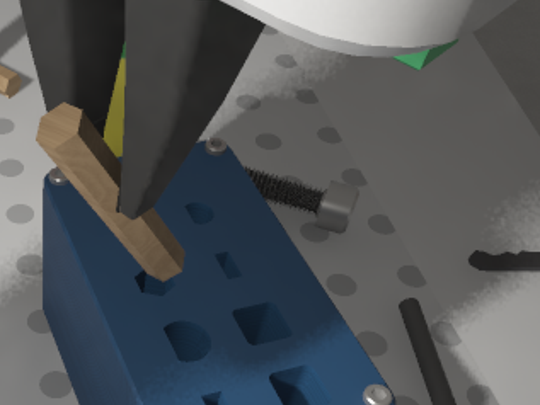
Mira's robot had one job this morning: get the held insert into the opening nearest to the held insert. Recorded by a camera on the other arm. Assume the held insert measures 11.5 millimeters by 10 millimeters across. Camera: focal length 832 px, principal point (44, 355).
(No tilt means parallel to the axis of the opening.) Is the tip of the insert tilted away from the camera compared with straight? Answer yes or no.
yes
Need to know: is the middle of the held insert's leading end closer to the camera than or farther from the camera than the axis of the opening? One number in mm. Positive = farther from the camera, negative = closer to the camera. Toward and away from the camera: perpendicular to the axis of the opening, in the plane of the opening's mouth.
-2.4
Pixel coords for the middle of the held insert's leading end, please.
(166, 262)
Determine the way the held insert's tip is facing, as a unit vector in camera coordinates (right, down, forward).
[0.48, 0.37, 0.80]
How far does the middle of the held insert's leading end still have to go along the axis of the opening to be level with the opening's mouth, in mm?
10.4 mm
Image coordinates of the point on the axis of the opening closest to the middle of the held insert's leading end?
(159, 255)
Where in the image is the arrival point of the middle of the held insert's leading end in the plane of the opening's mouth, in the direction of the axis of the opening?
(161, 288)
